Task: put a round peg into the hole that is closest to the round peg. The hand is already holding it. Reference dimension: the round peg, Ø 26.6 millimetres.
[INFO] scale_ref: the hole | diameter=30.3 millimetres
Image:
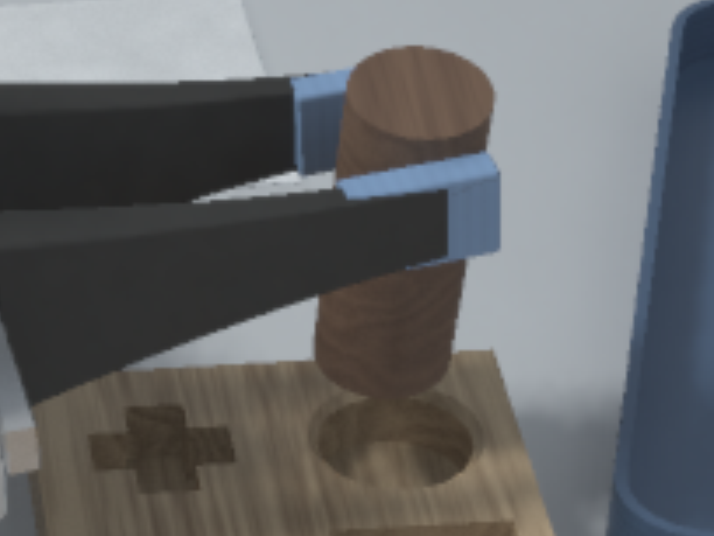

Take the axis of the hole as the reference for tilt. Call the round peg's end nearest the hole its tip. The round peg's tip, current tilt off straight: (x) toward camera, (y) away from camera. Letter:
y
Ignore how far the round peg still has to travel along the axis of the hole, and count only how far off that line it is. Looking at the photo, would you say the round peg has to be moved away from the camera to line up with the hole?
No
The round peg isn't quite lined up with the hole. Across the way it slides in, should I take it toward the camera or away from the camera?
toward
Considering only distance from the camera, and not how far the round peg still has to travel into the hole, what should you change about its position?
Move it closer to the camera
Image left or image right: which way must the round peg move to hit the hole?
Image right
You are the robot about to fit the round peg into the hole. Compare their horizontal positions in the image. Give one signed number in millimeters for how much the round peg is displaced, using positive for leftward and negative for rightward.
+4 mm
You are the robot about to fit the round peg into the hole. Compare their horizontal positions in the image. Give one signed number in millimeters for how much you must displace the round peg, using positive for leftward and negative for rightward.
-4 mm
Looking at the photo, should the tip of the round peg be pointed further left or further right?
It should be pointed further right.
